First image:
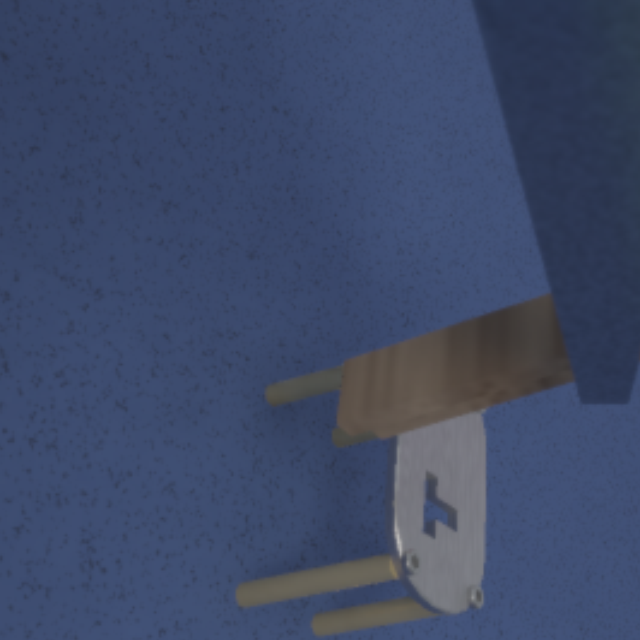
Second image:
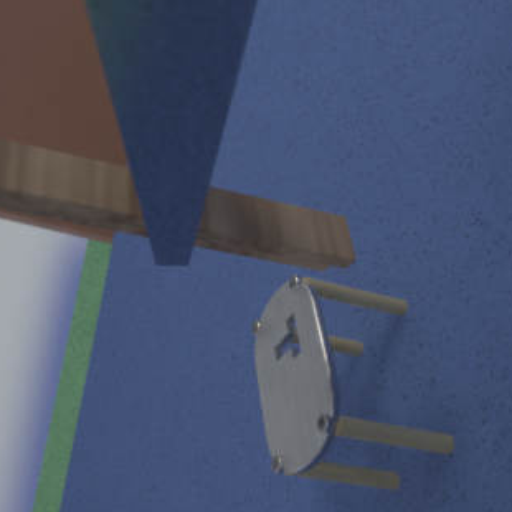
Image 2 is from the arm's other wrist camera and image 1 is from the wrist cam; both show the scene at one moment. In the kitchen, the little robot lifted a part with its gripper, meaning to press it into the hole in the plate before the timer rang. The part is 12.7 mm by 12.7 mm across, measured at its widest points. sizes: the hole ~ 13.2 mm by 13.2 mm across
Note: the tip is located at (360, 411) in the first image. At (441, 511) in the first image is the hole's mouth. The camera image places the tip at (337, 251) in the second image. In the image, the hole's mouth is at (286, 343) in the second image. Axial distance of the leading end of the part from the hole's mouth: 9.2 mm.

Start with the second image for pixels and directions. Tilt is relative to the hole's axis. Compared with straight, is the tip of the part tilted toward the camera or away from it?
The tip is tilted 2° away from the camera.

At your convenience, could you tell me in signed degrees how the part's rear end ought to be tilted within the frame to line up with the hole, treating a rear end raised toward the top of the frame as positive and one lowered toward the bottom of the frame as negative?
+2°

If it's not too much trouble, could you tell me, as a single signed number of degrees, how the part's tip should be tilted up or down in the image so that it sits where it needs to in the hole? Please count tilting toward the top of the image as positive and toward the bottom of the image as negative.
-2°

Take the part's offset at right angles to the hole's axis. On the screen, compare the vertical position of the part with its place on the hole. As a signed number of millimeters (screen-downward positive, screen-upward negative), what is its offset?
-27 mm

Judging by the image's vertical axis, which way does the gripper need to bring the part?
Down

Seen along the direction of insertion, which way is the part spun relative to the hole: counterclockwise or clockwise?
It's spun clockwise.

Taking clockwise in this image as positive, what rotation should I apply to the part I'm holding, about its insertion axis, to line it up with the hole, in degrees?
-6°

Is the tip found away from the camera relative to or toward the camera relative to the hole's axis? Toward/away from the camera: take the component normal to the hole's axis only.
Toward
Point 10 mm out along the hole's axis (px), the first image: (484, 502)
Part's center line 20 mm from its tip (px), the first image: (464, 378)
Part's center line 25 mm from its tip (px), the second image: (249, 233)
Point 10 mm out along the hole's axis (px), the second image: (256, 337)
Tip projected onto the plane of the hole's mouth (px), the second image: (368, 259)
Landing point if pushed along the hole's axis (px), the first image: (315, 422)

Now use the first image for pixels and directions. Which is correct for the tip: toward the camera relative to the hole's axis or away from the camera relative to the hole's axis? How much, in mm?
37 mm toward

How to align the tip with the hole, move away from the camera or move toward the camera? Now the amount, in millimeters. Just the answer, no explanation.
37 mm away
